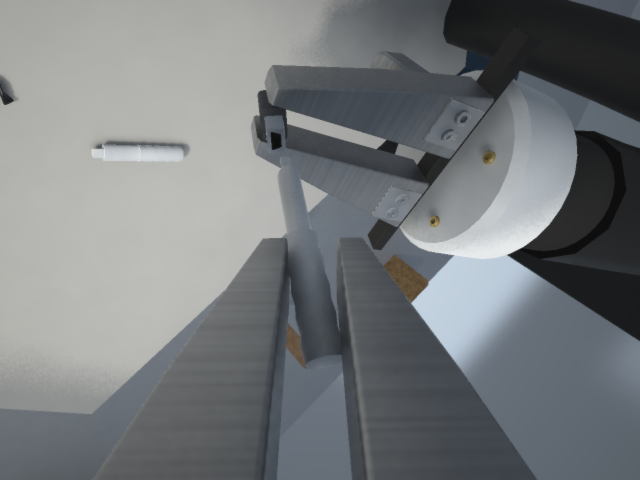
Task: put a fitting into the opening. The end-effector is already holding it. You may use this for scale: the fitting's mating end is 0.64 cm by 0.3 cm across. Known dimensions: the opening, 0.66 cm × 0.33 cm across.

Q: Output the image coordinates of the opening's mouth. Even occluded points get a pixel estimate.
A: (276, 141)
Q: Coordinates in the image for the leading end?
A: (285, 162)
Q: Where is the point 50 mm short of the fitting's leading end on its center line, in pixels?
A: (315, 316)
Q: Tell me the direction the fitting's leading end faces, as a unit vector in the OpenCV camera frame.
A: [-0.19, -0.84, 0.51]
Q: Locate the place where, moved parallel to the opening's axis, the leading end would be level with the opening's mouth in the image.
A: (282, 147)
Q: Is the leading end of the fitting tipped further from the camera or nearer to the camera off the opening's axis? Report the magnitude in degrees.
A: nearer, 10 deg
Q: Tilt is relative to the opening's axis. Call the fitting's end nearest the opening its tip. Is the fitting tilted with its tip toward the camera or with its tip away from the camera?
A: It's tilted 10° with its tip toward the camera.
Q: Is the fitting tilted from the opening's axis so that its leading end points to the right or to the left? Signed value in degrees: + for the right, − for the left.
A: -1
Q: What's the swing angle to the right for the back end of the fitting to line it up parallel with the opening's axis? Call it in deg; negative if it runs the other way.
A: -1
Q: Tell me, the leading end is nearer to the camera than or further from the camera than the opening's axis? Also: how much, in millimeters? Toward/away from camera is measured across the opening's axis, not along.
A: further, 2.6 mm
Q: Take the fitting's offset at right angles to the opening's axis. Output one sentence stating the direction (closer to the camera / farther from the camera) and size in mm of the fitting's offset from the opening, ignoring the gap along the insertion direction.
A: The fitting is 2.6 mm farther from the camera.
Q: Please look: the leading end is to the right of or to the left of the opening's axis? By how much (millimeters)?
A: right, 1.8 mm
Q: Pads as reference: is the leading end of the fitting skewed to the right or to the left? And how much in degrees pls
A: left, 10 deg
